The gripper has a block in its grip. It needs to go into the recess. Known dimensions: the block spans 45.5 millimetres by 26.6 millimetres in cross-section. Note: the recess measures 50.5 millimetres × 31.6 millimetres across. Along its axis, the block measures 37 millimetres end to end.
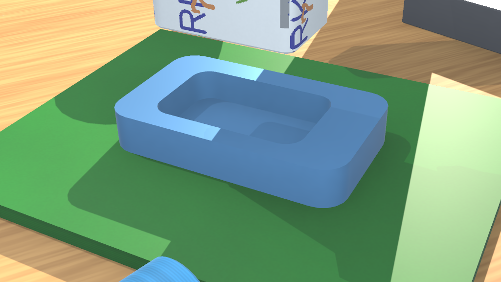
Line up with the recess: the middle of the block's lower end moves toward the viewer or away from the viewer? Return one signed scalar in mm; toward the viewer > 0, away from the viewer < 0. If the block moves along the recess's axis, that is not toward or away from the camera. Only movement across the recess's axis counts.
-2.3

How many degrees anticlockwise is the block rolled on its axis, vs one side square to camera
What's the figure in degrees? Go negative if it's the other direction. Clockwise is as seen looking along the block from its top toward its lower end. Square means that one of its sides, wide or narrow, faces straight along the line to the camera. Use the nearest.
-29.0

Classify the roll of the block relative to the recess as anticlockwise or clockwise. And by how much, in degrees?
0.0°

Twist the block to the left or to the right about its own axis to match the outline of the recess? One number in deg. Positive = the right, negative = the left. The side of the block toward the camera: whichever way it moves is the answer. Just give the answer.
0.0

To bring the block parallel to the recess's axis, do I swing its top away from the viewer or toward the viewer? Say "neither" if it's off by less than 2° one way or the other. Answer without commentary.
neither

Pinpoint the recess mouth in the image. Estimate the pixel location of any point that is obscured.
[244, 104]

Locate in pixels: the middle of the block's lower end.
[240, 24]

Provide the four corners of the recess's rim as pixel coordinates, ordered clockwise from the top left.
[149, 109], [201, 68], [337, 99], [295, 148]

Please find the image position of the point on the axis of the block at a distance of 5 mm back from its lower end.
[240, 8]

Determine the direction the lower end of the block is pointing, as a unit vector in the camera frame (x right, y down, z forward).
[0.02, 0.84, 0.54]

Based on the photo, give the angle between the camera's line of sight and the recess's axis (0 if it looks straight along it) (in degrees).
60.5

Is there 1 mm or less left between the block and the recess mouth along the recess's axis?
No

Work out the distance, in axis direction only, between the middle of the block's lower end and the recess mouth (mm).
28.0

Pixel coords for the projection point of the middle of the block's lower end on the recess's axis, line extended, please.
[241, 21]

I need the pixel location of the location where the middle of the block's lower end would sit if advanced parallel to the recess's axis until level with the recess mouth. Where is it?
[243, 107]
